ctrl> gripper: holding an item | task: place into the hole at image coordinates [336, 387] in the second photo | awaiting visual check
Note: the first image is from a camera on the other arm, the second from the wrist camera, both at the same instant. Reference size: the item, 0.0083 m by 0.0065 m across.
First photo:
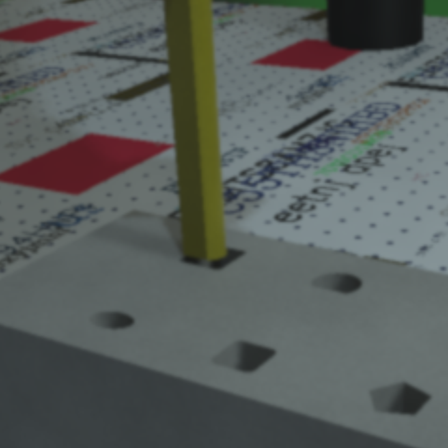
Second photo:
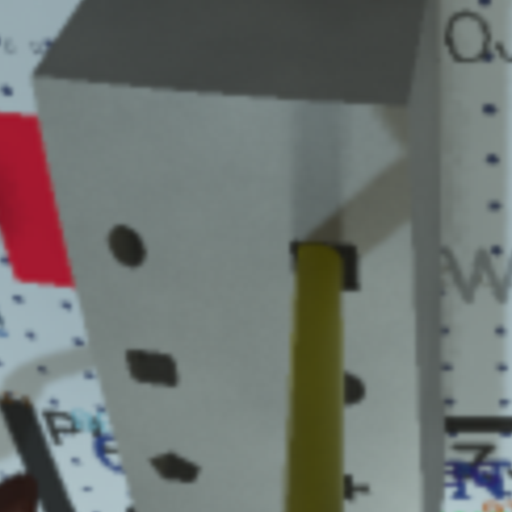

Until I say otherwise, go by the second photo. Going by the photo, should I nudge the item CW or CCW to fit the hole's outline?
Nudge it 11° CCW.
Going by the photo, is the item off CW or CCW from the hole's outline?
It's off 11° CW.
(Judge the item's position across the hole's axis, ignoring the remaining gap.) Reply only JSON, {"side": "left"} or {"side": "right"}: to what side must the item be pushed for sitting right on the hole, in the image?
{"side": "right"}
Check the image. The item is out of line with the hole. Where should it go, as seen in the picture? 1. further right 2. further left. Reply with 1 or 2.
1
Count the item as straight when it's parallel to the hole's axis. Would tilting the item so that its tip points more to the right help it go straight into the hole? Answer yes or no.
yes
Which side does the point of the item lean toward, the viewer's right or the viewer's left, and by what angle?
The viewer's left, 7°
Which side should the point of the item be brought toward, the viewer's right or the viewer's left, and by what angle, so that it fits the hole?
The viewer's right, 7°
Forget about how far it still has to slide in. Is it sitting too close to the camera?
Yes
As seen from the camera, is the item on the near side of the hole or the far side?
near
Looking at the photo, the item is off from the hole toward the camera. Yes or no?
Yes
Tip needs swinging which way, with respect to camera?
Toward the camera.
